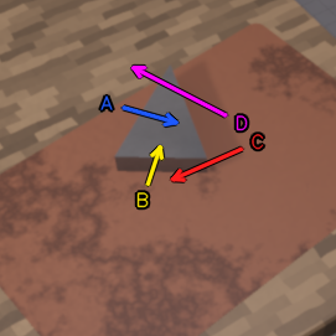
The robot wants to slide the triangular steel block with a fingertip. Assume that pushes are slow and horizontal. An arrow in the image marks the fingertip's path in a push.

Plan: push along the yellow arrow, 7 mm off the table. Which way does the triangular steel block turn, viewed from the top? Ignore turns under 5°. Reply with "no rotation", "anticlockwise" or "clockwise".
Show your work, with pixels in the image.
The push goes from (147, 184) to (160, 147).
In the image, it goes mostly up.
The center of mass is at (165, 131).
The push's line passes through the center of mass.
Pushing up, through the center of mass, slides it with almost no turn.
Answer: no rotation
